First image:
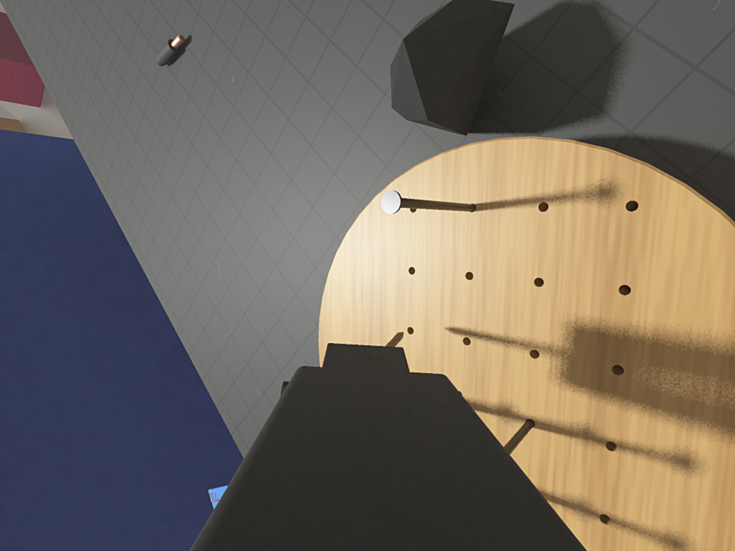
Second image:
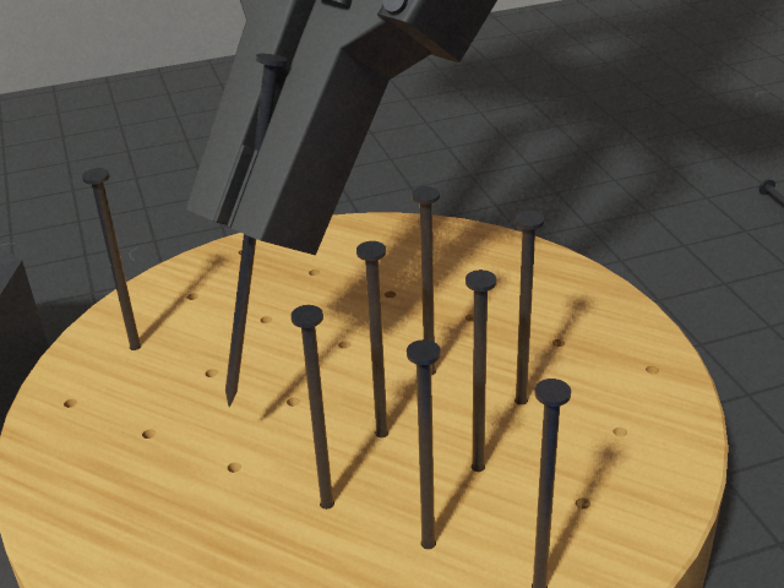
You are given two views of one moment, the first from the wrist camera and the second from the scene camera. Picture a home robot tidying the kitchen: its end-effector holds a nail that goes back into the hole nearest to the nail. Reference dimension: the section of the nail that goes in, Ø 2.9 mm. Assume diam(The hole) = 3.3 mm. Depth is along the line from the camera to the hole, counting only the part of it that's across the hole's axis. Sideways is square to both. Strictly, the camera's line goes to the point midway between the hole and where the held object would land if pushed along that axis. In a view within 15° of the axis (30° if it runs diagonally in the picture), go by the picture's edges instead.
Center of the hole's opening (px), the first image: (410, 330)
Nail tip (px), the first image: (403, 332)
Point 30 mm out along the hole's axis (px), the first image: (366, 346)
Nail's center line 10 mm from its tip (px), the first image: (395, 340)
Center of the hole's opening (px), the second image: (234, 467)
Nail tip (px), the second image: (229, 406)
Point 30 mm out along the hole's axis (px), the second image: (216, 368)
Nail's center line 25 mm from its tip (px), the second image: (241, 309)
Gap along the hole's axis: 14 mm
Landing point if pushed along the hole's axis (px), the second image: (236, 449)
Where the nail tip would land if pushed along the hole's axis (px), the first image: (421, 325)
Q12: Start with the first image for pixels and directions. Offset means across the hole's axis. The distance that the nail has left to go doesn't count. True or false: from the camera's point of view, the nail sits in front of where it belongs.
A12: True
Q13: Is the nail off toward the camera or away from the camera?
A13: toward the camera
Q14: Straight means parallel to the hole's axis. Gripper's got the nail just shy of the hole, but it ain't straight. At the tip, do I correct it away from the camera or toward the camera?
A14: Toward
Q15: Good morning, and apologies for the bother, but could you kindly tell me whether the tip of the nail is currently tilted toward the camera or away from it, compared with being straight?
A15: Away
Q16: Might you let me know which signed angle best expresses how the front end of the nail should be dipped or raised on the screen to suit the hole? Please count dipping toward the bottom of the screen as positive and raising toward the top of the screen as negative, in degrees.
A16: +11°
